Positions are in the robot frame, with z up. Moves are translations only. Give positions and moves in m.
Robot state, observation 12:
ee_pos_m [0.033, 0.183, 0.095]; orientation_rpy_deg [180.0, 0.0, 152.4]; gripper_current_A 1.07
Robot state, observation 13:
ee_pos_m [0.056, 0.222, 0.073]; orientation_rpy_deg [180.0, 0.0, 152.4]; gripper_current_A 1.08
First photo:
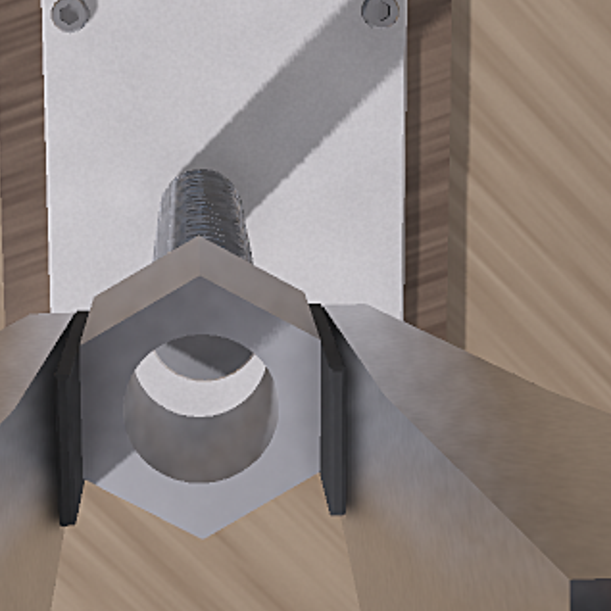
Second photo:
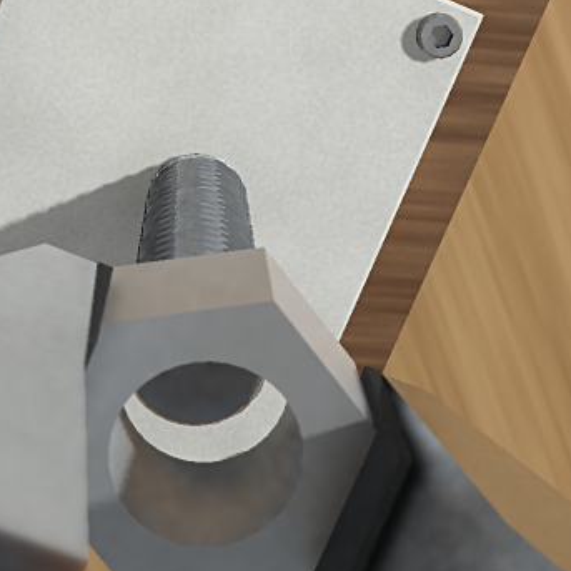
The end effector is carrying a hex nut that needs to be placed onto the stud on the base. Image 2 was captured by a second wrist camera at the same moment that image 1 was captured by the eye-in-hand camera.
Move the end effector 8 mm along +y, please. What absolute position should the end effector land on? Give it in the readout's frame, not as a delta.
[0.056, 0.230, 0.073]
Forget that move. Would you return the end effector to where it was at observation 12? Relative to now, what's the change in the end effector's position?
[-0.023, -0.039, 0.022]
